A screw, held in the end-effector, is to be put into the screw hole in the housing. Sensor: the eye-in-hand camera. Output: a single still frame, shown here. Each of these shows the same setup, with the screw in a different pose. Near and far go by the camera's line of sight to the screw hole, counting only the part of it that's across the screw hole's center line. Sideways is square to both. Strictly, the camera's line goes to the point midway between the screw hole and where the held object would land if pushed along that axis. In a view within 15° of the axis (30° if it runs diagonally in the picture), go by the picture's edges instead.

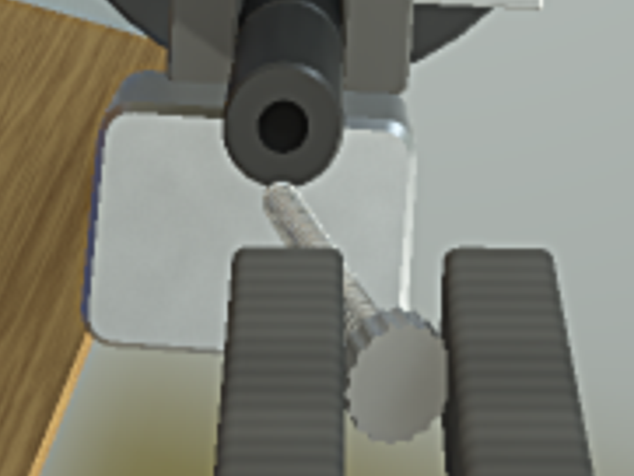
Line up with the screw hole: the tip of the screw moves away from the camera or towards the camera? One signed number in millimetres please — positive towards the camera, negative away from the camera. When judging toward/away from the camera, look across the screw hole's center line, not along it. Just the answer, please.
0.5
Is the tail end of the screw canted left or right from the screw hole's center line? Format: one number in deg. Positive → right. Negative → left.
18

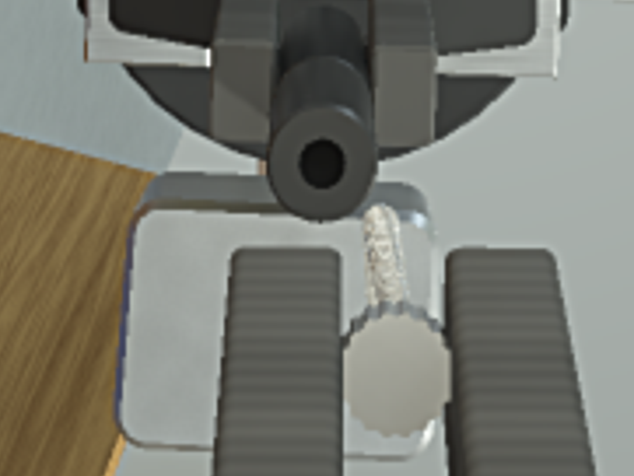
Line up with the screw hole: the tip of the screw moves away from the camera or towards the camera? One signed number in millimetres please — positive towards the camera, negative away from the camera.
-2.8
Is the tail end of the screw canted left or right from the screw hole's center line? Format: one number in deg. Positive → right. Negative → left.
0

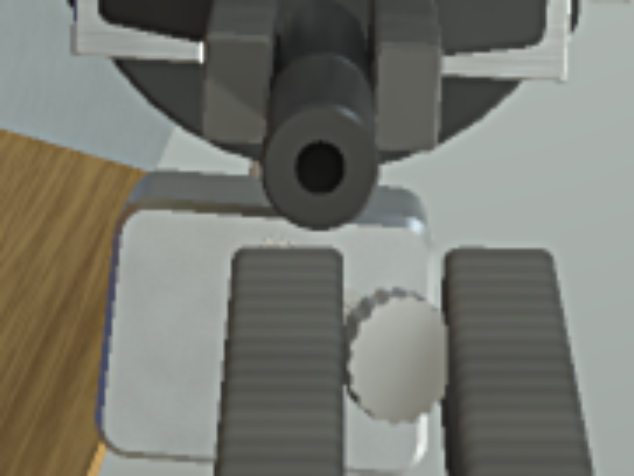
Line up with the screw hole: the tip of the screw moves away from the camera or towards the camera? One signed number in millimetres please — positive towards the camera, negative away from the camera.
1.5
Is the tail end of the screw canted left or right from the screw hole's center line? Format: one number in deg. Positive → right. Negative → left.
19

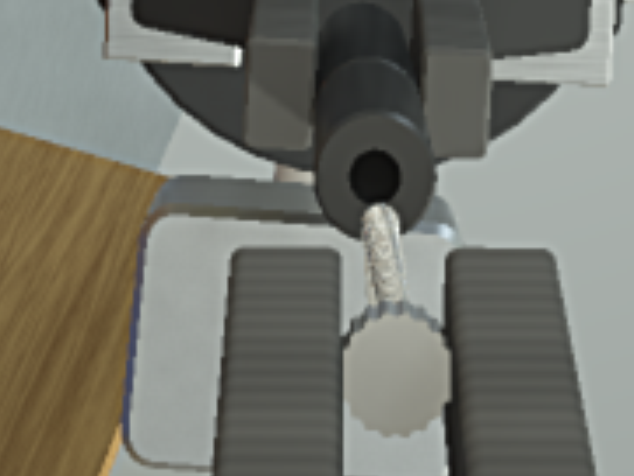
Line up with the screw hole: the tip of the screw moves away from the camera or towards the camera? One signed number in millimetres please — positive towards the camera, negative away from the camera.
0.0
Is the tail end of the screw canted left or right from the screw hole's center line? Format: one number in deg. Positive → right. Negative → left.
0

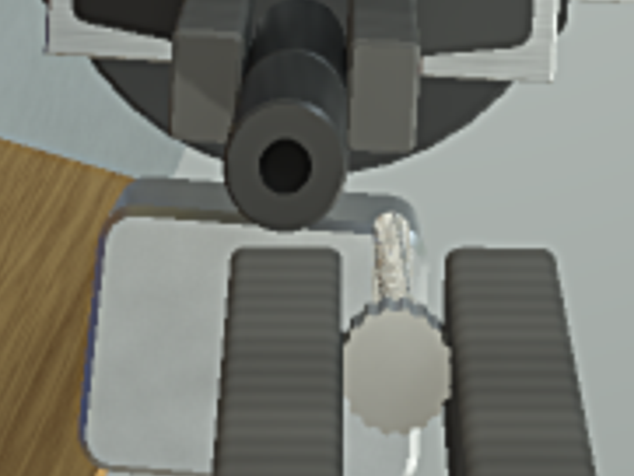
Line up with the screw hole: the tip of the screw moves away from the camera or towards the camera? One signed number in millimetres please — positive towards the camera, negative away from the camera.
1.8
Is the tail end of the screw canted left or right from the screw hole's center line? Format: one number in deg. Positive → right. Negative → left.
-1

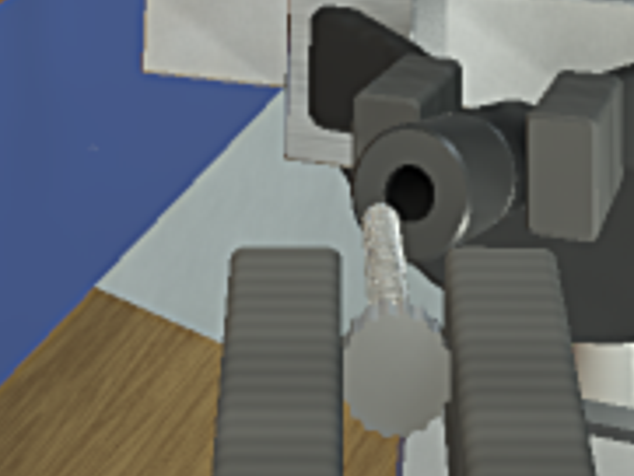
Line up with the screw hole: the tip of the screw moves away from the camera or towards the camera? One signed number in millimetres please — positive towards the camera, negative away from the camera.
-0.2
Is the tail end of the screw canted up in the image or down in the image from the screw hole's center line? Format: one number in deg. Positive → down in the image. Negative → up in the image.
17

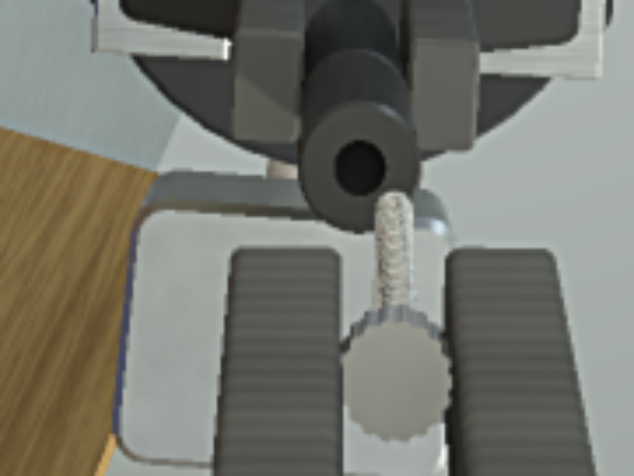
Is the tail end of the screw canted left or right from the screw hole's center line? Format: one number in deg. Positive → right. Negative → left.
-3

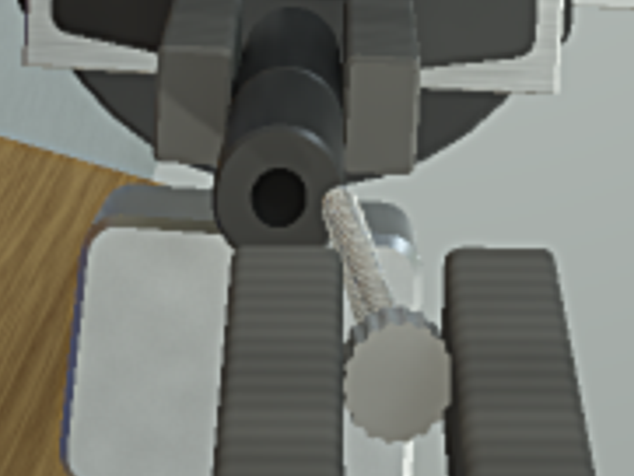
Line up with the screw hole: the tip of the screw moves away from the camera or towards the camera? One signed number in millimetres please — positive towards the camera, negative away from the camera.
0.0
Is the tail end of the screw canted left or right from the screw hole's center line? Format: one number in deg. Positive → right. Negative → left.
7
